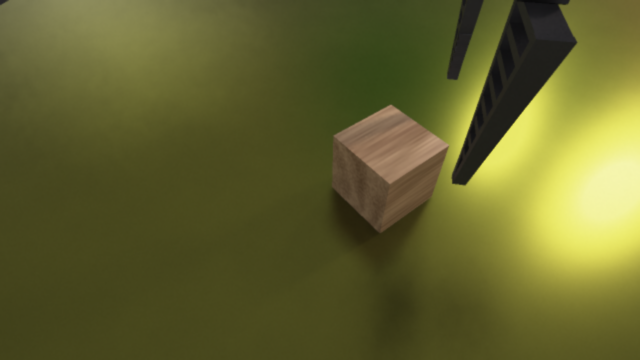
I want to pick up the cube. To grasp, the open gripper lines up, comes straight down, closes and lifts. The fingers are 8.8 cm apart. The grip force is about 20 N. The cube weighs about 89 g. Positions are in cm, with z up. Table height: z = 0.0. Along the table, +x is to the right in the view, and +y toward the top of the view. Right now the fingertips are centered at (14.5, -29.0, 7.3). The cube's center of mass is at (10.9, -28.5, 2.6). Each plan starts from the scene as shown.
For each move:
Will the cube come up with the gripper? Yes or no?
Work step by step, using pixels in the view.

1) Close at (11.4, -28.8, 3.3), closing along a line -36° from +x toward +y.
Open fingertips: (340, 139) and (455, 193)
Their height above the table: 3.3 cm
Way in: clear.
The fingers overlap it by 1.9 cm from their tips.
Width at the pads: 5.6 cm
Once gripped, the pads press on it about 15° from head-on.
Weight: about 89 g
Center of mass: (385, 168), 0.0 cm horizontally from the middle of where it's gripped
The pads can hold that.
Answer: Yes

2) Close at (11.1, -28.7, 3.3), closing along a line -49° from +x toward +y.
Open fingertips: (345, 131) and (442, 201)
Their height above the table: 3.3 cm
Way in: clear.
The fingers overlap it by 2.0 cm from their tips.
Width at the pads: 5.2 cm
Once gripped, the pads press on it head-on.
Weight: about 89 g
Center of mass: (385, 168), 0.1 cm horizontally from the middle of where it's gripped
The pads can hold that.
Answer: Yes

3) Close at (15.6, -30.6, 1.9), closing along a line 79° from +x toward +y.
Open fingertips: (459, 255) and (453, 153)
Their height above the table: 1.9 cm
Way in: clear.
Between the pads: nothing. They close 0.9 cm to the side of it.
Answer: No

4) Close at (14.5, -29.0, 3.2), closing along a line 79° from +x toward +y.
Open fingertips: (440, 220) and (438, 125)
Their height above the table: 3.2 cm
Way in: clear.
The fingers overlap it by 2.1 cm from their tips.
They meet a corner or a slope.
That's too steep for friction to hold.
Answer: No

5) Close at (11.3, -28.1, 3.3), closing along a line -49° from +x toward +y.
Open fingertips: (347, 125) and (443, 194)
Their height above the table: 3.3 cm
Way in: clear.
The fingers overlap it by 2.0 cm from their tips.
Width at the pads: 5.2 cm
Once gripped, the pads press on it head-on.
Weight: about 89 g
Center of mass: (385, 168), 0.6 cm horizontally from the middle of where it's gripped
The pads can hold that.
Answer: Yes

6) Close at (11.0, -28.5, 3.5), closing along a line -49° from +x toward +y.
Open fingertips: (343, 127) and (439, 197)
Their height above the table: 3.5 cm
Way in: clear.
The fingers overlap it by 1.8 cm from their tips.
Width at the pads: 5.2 cm
Once gripped, the pads press on it head-on.
Weight: about 89 g
Center of mass: (385, 168), 0.1 cm horizontally from the middle of where it's gripped
The pads can hold that.
Answer: Yes
